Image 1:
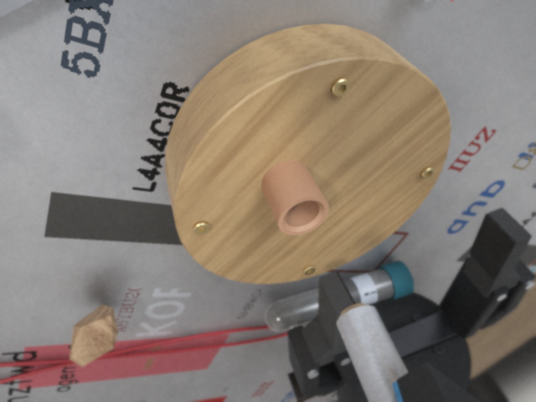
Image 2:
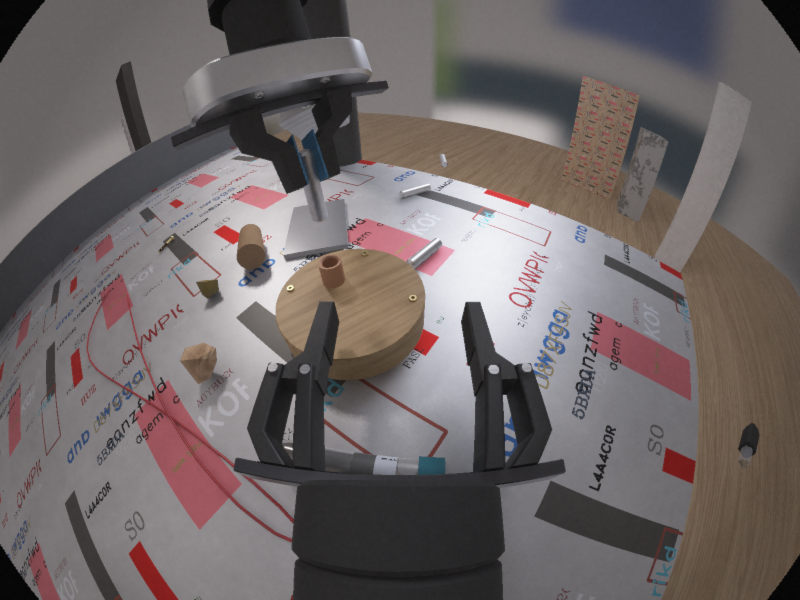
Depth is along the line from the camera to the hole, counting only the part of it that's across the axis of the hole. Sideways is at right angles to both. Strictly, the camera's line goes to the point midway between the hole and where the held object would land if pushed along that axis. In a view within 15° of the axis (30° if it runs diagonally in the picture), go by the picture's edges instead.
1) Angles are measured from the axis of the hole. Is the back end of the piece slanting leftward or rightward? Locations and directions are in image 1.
It slants leftward.
